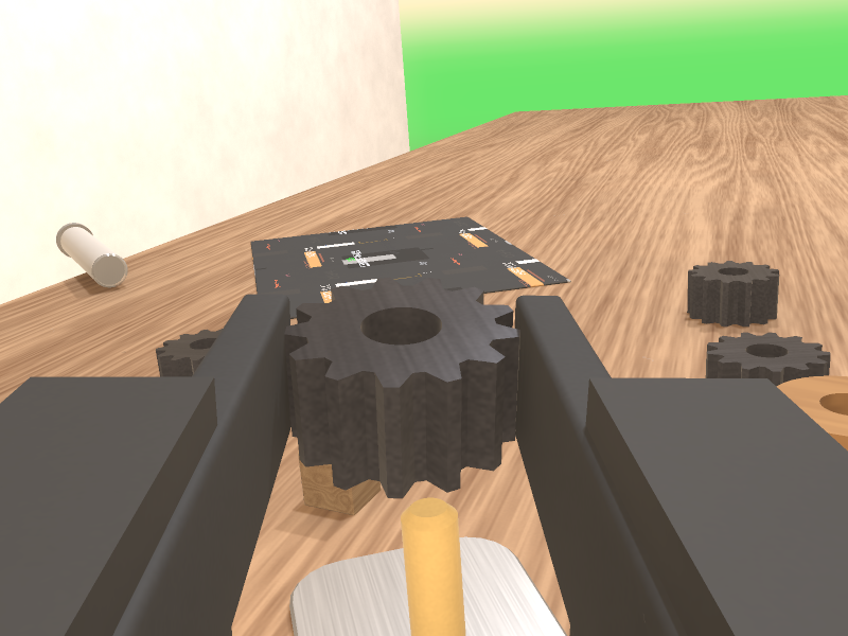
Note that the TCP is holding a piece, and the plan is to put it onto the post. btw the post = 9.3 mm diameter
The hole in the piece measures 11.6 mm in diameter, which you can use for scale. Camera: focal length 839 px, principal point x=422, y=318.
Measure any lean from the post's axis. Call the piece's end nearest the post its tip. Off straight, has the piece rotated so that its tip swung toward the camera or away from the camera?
Away from the camera
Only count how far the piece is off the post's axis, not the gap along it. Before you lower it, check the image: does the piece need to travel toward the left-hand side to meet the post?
No
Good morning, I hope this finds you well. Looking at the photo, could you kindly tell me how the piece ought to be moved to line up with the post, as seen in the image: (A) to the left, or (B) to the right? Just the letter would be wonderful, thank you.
B
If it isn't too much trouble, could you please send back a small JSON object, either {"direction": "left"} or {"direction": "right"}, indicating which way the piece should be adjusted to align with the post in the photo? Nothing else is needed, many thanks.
{"direction": "right"}
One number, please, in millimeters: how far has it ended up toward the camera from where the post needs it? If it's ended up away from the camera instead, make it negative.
+4.0 mm
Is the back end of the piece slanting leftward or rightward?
It slants rightward.
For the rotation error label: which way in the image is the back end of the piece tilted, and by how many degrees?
Right, 3°
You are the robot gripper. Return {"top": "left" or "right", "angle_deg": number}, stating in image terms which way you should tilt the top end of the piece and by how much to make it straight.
{"top": "left", "angle_deg": 3}
